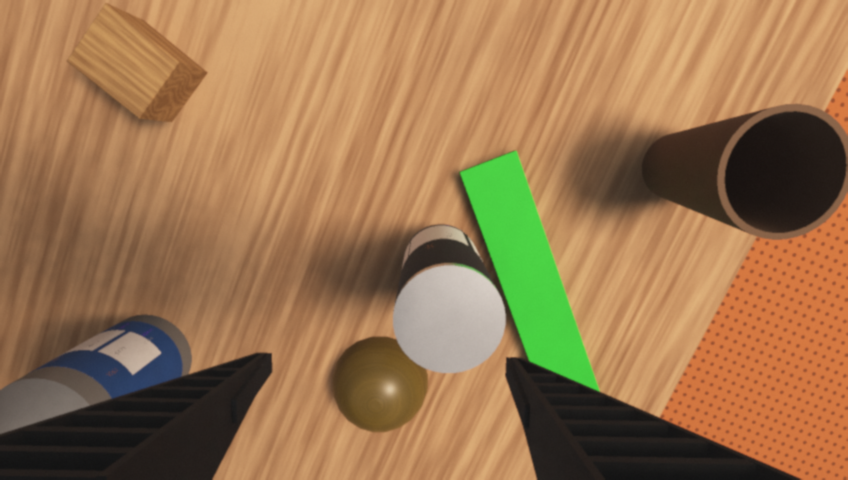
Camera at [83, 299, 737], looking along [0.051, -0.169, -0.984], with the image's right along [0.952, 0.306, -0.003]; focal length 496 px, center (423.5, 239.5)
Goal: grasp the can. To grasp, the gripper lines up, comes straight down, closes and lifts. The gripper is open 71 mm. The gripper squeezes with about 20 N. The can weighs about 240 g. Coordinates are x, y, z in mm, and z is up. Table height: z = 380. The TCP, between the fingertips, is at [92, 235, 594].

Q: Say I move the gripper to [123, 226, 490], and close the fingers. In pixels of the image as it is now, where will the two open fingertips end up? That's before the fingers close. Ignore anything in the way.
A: [387, 309] and [524, 311]

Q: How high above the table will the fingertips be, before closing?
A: 110 mm

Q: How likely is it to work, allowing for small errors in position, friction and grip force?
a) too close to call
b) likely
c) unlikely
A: b
